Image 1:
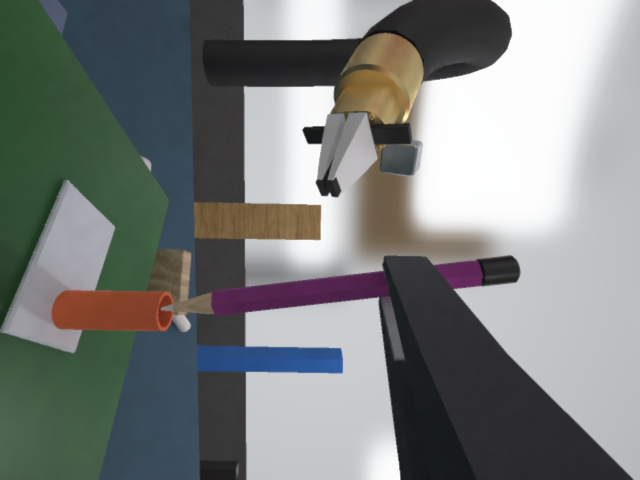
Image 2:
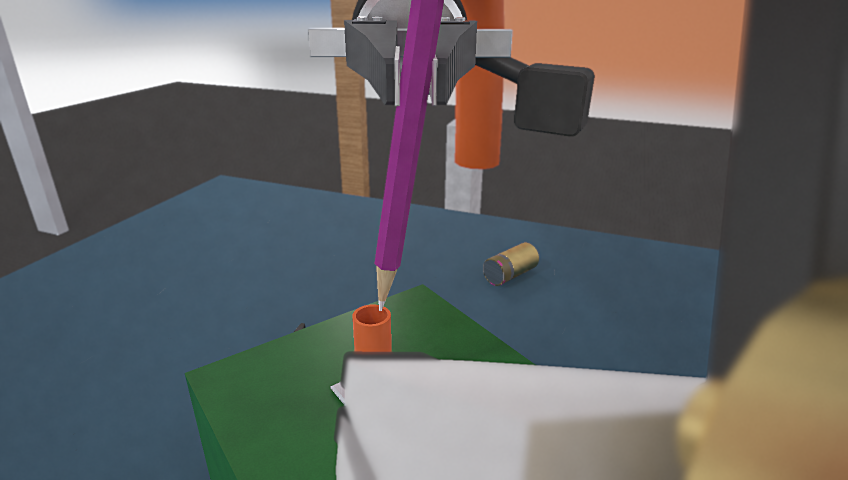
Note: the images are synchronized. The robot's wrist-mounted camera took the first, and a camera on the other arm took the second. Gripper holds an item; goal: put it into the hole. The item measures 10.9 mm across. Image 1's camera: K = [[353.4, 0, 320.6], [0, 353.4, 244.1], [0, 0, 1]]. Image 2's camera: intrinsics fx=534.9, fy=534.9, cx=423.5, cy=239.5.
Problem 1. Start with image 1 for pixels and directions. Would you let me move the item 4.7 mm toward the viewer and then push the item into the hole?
Not yet. That move goes the wrong way. Tilt the item's back end 7° toward the bottom of the picture and 5° away from the viewer, pivoting on its leading end. Move the item 4.7 mm away from the viewer. Then slide it straight in.
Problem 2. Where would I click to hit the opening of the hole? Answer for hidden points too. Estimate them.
(165, 311)
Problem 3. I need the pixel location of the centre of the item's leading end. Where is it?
(161, 309)
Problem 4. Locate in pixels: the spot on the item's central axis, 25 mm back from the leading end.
(220, 302)
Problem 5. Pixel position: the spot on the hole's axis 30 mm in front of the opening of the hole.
(236, 312)
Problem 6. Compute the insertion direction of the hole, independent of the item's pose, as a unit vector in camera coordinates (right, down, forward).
[-1.00, -0.02, 0.00]
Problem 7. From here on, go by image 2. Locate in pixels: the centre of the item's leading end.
(380, 310)
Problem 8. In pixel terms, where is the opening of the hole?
(371, 315)
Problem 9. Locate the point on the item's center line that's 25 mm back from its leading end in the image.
(388, 260)
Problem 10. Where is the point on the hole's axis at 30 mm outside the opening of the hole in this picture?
(368, 253)
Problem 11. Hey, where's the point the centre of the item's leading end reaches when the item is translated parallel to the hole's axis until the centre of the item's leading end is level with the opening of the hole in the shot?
(380, 310)
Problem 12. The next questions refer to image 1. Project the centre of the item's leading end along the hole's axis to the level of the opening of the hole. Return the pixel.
(160, 309)
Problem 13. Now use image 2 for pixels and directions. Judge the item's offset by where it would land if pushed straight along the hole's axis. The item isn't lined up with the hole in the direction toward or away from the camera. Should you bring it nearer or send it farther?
Nearer
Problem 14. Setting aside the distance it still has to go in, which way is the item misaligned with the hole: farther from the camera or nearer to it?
Farther
